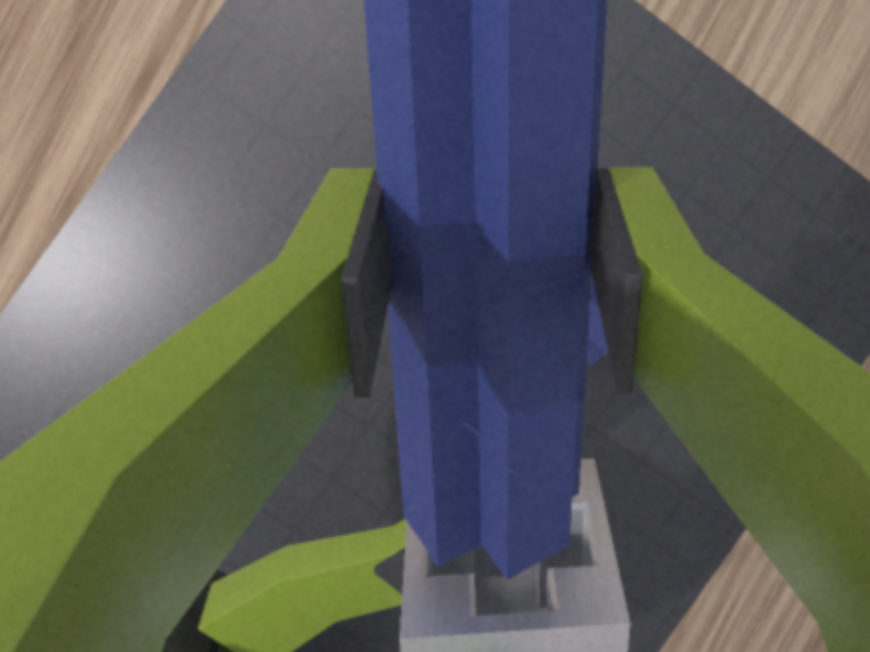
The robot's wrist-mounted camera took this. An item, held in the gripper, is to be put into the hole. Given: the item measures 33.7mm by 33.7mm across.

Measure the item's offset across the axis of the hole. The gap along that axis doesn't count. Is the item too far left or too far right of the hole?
left

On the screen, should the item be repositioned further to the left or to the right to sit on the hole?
It should be repositioned further to the right.

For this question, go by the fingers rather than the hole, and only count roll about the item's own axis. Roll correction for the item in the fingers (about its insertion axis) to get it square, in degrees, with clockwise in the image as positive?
31.5°

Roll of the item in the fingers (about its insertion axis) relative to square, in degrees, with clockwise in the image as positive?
-31.5°

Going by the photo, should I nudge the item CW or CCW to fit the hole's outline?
Nudge it 29.1° CW.
